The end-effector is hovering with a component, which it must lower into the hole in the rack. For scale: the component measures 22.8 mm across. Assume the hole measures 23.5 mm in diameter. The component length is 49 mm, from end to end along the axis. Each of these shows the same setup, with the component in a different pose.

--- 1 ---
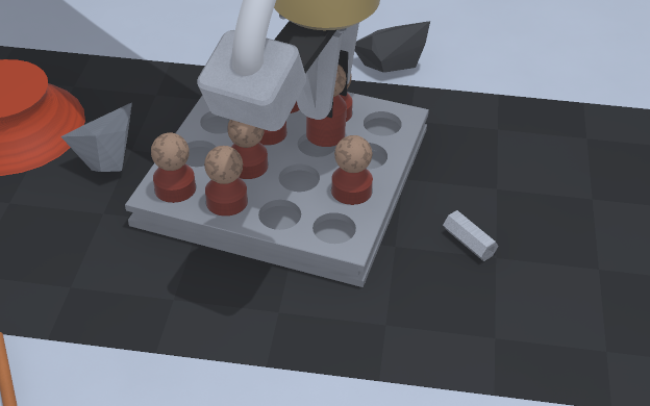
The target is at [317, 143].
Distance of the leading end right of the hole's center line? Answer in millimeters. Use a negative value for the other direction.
4.9

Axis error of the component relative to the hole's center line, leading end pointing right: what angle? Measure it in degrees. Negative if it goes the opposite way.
-1
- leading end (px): [325, 135]
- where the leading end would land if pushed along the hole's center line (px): [325, 146]

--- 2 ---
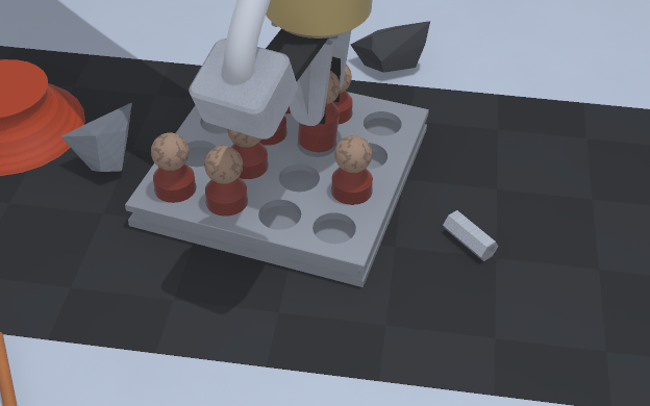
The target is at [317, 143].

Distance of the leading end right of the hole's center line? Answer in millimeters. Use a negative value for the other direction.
-0.2

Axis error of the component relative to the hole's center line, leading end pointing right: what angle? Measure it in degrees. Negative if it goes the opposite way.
-4
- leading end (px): [316, 140]
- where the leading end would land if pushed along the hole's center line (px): [316, 144]

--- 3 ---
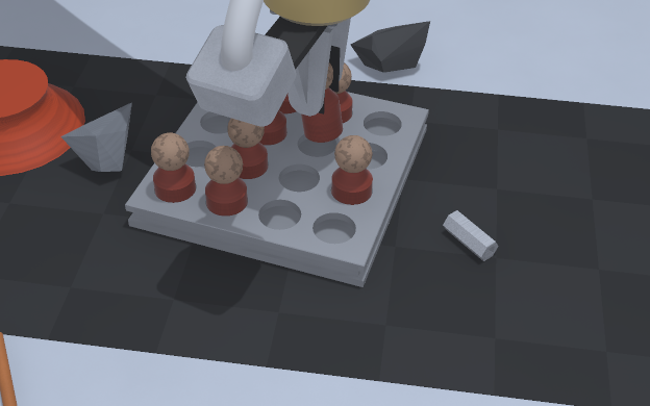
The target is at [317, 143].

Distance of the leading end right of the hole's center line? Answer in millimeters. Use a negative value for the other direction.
3.8

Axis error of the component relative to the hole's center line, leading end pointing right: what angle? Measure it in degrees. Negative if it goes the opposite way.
8
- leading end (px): [323, 131]
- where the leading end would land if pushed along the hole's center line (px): [323, 145]

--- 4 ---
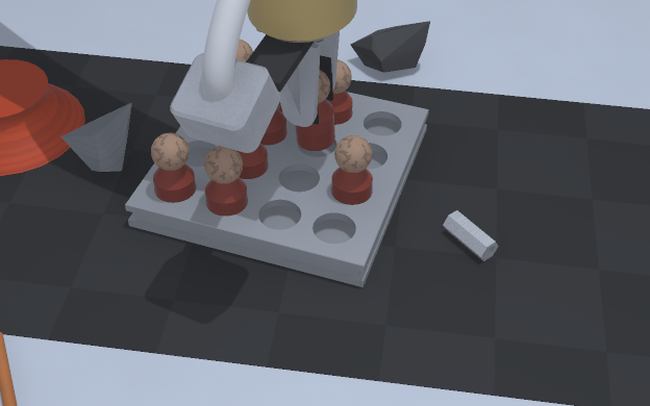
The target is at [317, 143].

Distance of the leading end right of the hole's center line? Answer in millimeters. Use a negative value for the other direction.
-0.8

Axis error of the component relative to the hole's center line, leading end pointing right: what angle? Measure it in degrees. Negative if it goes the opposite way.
3
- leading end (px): [315, 138]
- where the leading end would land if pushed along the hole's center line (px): [315, 146]

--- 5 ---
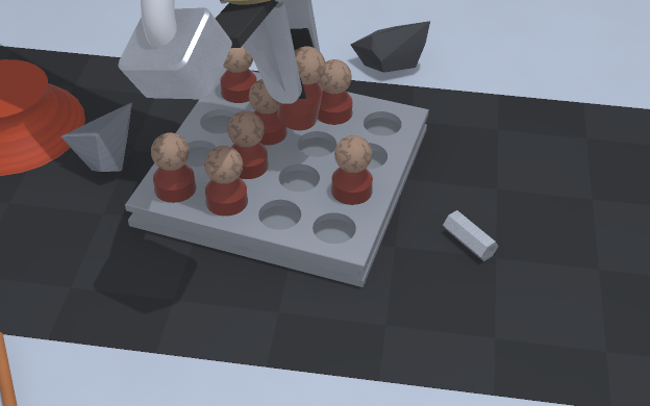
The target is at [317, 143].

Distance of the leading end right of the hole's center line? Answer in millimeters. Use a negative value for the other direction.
-11.6

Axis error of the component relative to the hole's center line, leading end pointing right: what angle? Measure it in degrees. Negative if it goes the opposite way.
-8
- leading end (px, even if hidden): [297, 116]
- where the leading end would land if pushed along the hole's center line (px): [297, 147]

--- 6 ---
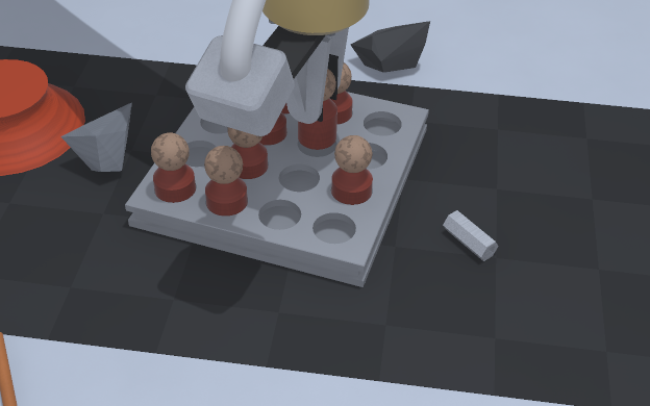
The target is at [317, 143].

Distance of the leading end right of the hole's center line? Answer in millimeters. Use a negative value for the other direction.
0.0

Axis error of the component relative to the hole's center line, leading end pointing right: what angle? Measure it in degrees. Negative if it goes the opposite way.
0
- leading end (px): [317, 137]
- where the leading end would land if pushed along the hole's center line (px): [317, 143]

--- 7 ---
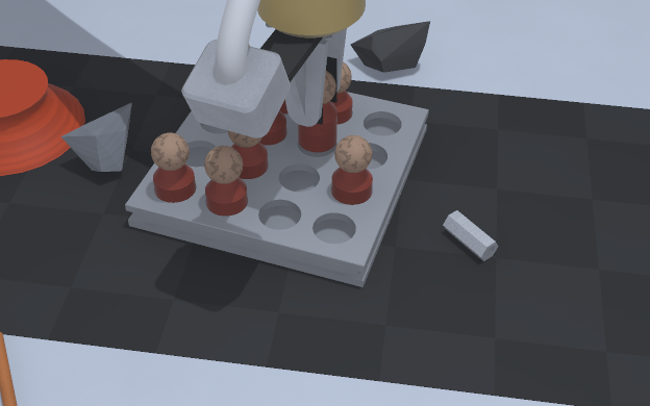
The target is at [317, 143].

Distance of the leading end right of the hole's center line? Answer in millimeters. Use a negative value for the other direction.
0.1

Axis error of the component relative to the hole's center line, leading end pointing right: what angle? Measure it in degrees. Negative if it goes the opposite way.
0
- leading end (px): [317, 140]
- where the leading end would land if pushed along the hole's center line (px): [317, 143]

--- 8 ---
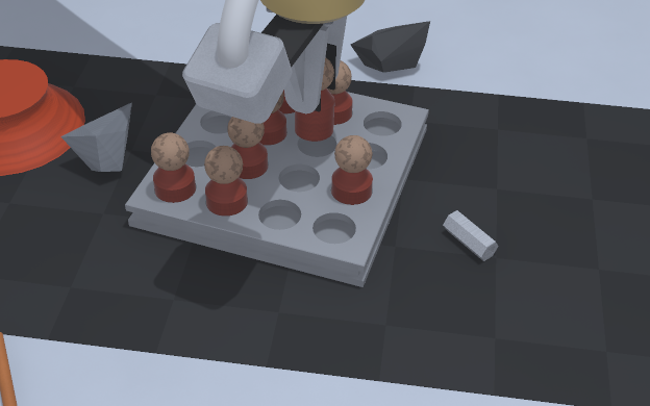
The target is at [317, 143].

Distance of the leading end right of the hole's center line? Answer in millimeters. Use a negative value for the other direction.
-1.9

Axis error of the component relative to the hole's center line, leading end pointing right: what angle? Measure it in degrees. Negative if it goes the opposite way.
-1
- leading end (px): [314, 130]
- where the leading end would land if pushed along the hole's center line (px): [313, 143]
